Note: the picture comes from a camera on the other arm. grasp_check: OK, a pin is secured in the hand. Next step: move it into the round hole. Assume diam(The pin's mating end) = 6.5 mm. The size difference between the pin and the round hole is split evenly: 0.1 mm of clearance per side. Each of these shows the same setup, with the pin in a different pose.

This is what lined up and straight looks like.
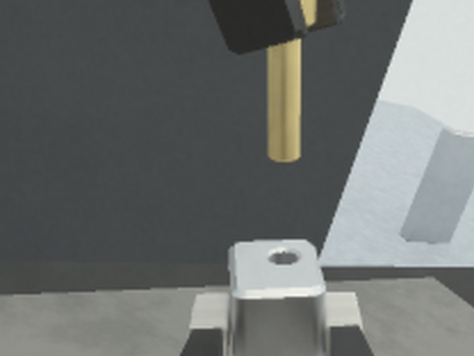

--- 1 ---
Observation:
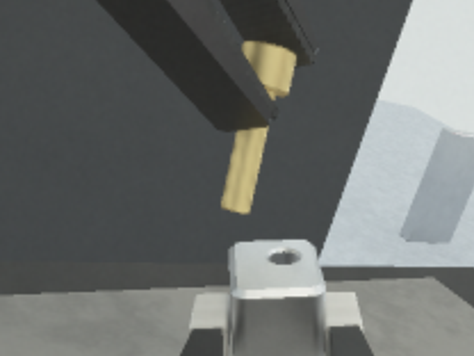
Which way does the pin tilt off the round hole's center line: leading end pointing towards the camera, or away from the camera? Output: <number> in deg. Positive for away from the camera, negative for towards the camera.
-22.7
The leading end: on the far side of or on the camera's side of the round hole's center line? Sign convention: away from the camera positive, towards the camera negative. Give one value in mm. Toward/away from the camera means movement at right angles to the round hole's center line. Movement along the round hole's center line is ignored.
4.9
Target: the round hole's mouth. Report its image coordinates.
(283, 256)
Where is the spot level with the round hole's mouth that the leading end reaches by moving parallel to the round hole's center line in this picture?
(235, 246)
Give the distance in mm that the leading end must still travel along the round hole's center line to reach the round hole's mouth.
8.8 mm

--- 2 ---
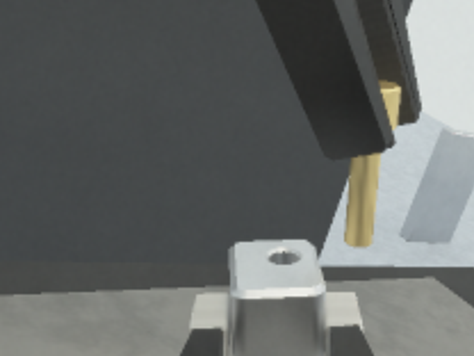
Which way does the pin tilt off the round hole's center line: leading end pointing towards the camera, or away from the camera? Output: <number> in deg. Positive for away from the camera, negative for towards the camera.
-4.9
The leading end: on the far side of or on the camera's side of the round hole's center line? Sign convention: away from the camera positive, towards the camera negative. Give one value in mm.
6.6
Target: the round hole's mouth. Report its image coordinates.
(283, 256)
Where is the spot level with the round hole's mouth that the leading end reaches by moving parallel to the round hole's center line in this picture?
(358, 244)
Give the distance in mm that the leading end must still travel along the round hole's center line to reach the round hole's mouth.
0.4 mm

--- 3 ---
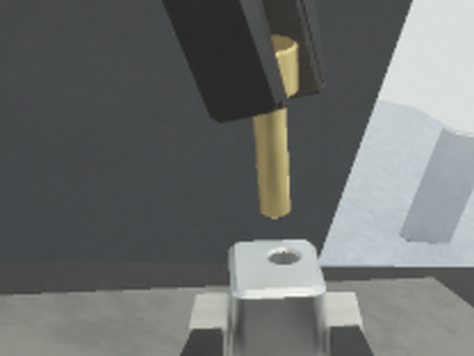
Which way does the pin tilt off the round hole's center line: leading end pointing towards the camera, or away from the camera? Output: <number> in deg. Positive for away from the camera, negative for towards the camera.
5.3
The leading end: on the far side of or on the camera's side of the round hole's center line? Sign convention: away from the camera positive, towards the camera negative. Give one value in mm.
0.3
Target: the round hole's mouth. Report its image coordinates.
(283, 256)
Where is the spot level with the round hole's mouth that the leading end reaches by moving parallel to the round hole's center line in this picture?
(275, 255)
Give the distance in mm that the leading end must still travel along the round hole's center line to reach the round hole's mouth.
10.8 mm

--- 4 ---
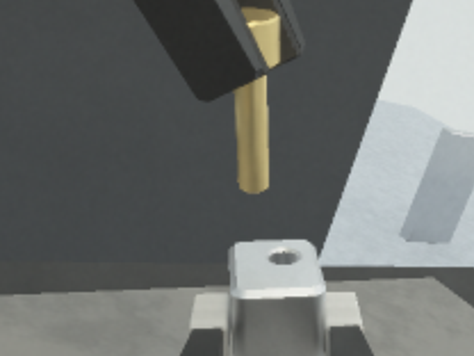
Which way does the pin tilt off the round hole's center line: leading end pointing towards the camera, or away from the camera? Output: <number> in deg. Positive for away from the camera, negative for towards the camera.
3.5
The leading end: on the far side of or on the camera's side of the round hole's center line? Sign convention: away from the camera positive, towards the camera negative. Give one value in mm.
3.0
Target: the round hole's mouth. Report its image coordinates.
(283, 256)
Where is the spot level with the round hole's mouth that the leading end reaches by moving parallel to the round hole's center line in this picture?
(255, 249)
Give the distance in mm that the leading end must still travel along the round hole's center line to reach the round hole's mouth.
15.2 mm

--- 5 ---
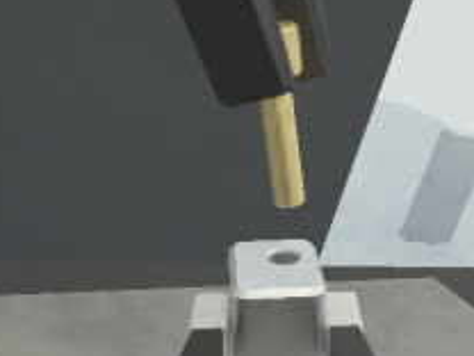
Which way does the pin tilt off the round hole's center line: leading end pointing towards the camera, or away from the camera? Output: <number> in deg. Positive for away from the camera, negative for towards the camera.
-2.0
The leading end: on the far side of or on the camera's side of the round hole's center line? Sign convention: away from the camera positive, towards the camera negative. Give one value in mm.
-1.3
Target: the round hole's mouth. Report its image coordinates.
(283, 256)
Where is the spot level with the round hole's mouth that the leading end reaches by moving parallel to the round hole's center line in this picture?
(289, 259)
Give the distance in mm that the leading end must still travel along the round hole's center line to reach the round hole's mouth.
13.5 mm

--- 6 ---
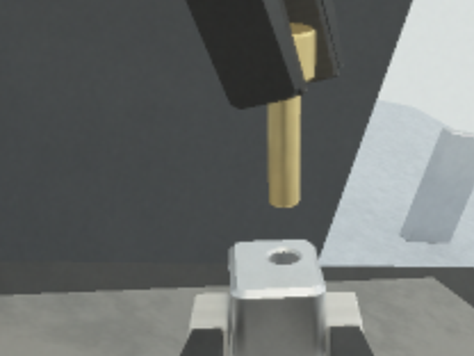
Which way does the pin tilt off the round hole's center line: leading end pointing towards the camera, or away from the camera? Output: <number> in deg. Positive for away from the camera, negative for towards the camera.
0.4
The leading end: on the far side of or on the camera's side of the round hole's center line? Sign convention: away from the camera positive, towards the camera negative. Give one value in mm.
0.0
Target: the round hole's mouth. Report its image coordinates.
(283, 256)
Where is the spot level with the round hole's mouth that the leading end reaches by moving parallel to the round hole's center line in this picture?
(283, 256)
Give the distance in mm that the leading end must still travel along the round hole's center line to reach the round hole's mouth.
12.9 mm

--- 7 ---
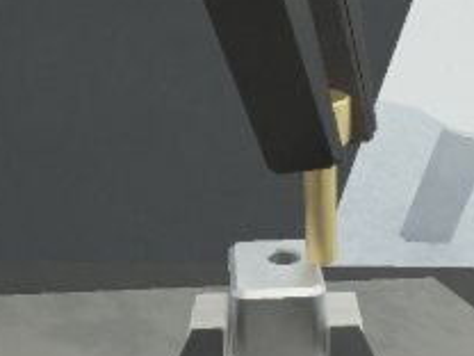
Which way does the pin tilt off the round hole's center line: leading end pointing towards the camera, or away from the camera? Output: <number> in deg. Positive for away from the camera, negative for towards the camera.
-0.2
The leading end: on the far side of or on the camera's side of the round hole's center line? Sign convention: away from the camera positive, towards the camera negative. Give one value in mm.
-2.5
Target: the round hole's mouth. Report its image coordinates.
(283, 256)
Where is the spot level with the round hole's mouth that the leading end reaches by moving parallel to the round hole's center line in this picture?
(321, 262)
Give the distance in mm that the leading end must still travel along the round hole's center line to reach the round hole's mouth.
0.7 mm
